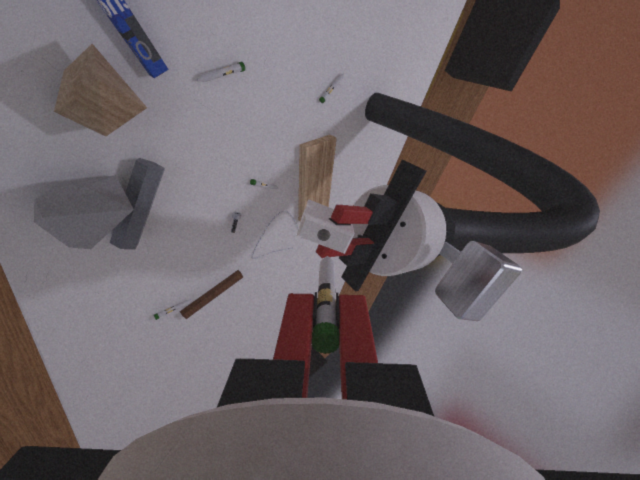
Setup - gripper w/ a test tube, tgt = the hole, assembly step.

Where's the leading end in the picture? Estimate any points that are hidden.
[327, 257]

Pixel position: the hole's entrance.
[323, 235]

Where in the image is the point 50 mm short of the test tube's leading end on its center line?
[326, 316]

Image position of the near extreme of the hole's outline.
[323, 229]

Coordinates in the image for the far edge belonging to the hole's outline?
[323, 241]

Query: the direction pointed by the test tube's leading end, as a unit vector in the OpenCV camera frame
[0.04, -0.43, 0.90]

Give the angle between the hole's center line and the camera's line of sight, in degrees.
25°

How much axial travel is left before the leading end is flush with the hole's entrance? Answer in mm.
31.9 mm

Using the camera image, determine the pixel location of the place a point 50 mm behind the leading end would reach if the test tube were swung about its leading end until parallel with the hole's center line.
[326, 316]

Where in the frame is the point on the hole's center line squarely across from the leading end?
[322, 257]

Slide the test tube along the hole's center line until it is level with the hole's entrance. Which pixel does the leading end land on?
[327, 235]

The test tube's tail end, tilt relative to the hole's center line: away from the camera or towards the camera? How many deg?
0°
